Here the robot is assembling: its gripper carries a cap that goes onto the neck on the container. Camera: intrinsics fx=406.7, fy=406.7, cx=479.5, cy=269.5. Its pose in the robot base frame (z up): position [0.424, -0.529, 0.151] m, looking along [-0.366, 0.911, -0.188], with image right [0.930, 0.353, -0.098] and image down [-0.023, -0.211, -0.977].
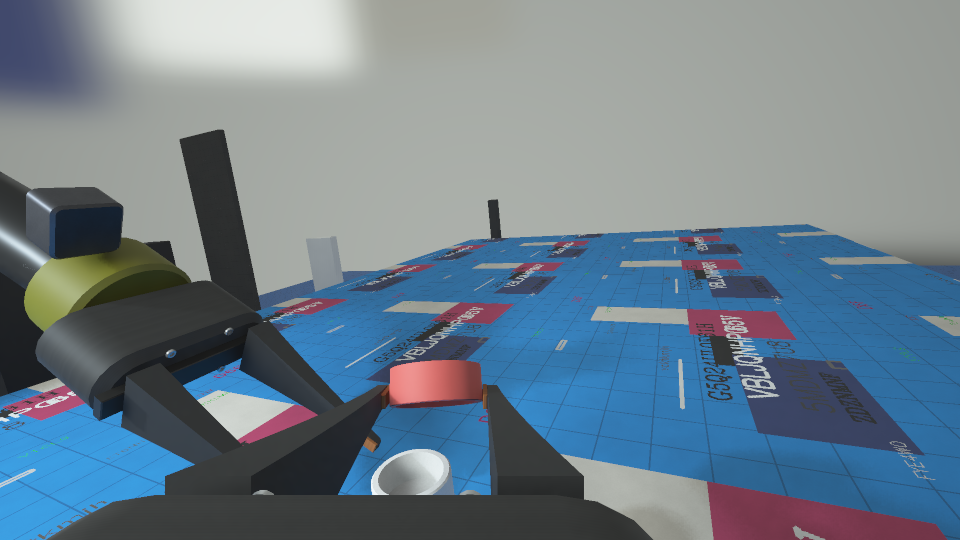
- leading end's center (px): (436, 404)
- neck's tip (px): (411, 472)
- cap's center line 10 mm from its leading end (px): (436, 380)
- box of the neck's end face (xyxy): [372, 449, 449, 501]
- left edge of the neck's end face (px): (372, 481)
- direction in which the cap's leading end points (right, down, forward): [0.07, 0.93, -0.37]
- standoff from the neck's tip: 25 mm
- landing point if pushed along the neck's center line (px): (443, 457)
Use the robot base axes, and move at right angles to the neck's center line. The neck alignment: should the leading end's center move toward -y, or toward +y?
-y
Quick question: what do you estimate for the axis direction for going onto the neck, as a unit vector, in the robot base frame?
[0.00, 0.00, -1.00]
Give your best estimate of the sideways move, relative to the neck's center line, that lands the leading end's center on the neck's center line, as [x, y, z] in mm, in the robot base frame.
[-9.1, -12.4, 0.0]
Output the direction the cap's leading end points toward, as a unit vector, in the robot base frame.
[0.18, -0.51, -0.84]
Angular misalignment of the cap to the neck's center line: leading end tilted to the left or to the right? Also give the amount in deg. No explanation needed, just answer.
7° left
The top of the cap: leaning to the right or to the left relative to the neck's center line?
right
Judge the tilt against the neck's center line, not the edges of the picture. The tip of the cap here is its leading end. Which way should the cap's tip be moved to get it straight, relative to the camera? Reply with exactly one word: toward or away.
away
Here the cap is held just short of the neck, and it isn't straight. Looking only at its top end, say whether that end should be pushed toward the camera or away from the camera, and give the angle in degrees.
Toward the camera, 32°
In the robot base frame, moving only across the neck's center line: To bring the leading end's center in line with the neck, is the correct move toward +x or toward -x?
-x
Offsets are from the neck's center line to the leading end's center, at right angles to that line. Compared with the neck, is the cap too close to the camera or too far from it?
Too far
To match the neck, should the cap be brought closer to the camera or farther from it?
Closer
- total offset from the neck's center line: 15 mm
